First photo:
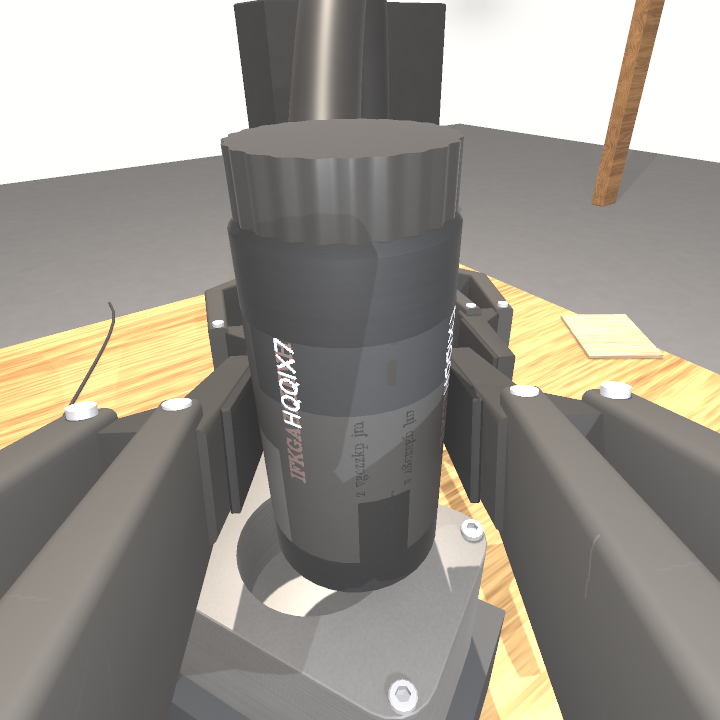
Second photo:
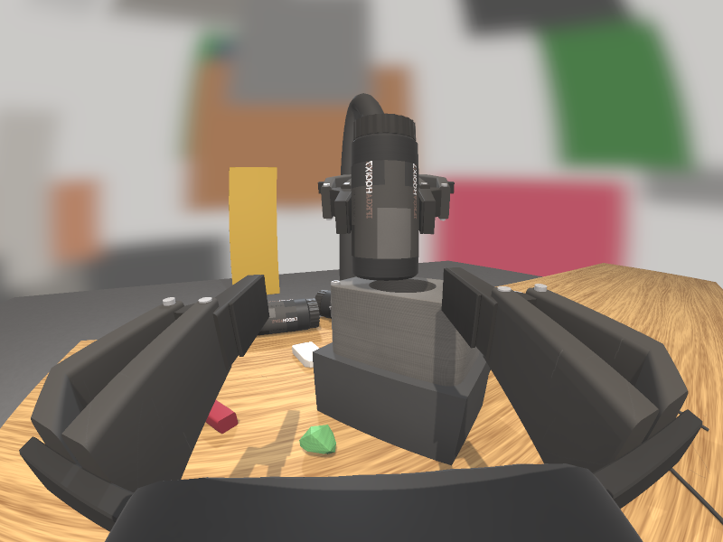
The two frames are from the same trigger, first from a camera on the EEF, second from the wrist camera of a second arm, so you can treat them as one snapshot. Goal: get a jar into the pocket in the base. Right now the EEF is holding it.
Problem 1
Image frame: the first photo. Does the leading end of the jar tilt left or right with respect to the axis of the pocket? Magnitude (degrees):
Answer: 0°
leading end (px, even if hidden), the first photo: [356, 523]
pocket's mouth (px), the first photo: [316, 540]
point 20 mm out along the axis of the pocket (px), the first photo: [311, 488]
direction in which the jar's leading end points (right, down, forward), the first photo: [0.02, 0.85, 0.53]
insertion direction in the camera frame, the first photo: [0.02, 0.85, 0.53]
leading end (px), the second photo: [385, 275]
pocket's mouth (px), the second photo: [402, 284]
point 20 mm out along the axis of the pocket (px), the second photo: [403, 253]
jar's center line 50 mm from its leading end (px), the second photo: [385, 196]
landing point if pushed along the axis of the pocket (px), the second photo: [385, 284]
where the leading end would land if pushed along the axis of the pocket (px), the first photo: [357, 539]
